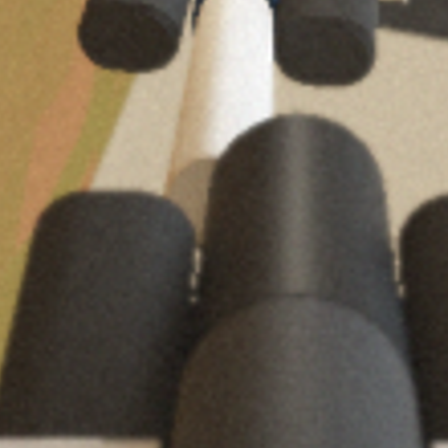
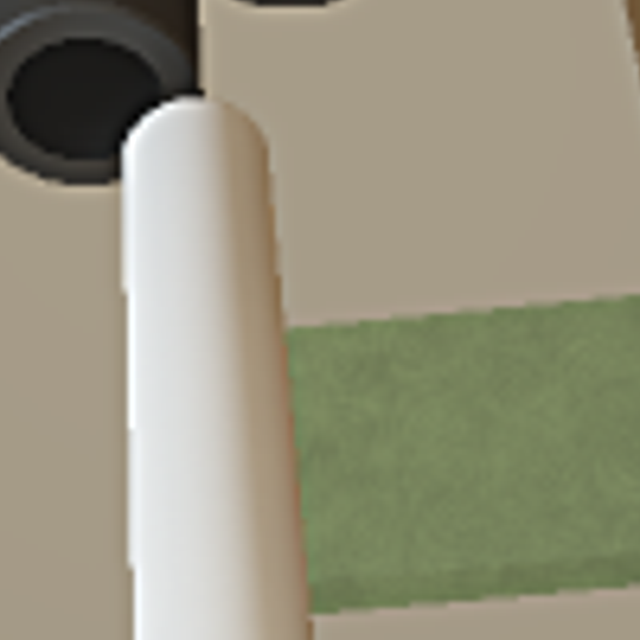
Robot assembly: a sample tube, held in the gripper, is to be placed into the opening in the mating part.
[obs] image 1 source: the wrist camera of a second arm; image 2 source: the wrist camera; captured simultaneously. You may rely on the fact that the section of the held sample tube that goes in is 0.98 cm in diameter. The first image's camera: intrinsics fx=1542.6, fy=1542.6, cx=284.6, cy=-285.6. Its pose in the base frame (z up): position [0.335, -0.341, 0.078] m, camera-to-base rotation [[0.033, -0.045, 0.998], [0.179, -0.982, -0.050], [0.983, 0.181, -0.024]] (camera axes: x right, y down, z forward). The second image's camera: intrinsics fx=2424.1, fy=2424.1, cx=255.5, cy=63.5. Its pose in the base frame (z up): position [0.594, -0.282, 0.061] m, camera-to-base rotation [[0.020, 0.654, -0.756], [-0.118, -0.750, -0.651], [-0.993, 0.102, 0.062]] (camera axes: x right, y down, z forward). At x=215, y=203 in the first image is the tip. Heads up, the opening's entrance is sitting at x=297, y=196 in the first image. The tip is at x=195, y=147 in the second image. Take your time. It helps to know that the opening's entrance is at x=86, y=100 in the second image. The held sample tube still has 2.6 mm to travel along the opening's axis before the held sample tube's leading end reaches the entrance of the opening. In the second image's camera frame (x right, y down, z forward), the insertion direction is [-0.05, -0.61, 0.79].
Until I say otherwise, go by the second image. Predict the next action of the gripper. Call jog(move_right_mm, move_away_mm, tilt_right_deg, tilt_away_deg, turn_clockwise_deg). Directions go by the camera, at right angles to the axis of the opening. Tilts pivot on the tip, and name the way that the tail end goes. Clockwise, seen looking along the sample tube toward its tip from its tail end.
jog(-7.3, -2.1, -1, -2, 0)
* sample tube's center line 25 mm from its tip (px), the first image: x=225, y=114
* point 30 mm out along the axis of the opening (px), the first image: x=297, y=82
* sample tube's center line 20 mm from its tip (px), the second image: x=208, y=364
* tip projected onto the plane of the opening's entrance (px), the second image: x=194, y=122
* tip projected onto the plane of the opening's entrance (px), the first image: x=214, y=215

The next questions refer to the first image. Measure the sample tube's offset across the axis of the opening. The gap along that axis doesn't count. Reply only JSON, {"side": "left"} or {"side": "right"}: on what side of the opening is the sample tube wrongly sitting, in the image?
{"side": "left"}

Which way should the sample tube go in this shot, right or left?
It should go right.
